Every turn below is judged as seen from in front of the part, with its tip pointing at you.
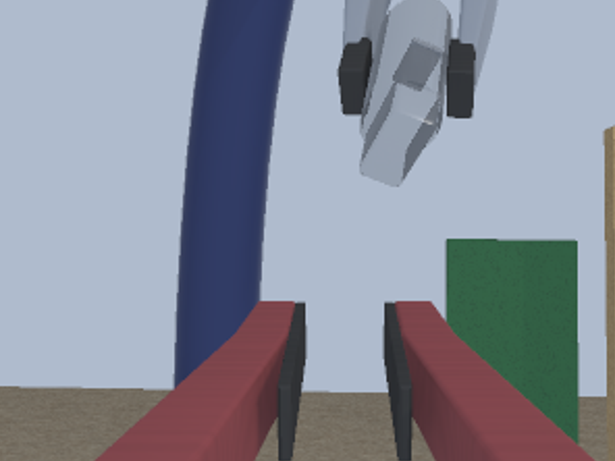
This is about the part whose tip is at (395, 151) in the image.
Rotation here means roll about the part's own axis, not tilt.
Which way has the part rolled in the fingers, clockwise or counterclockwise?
clockwise
